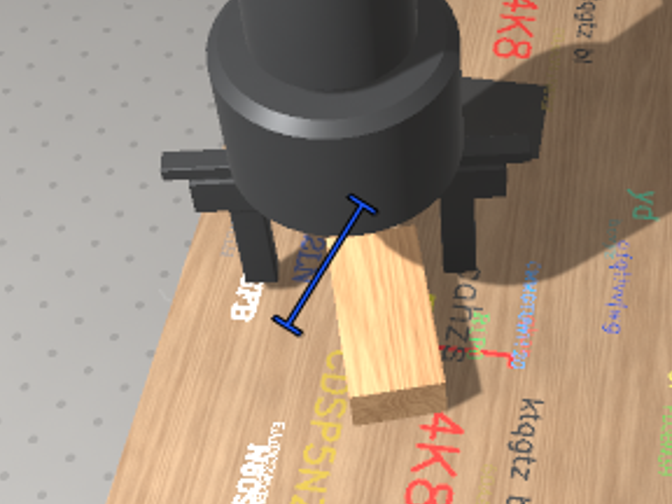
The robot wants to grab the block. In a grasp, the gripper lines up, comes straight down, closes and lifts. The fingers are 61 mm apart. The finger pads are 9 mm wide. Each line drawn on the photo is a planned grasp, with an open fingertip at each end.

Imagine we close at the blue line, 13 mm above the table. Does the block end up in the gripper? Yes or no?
No
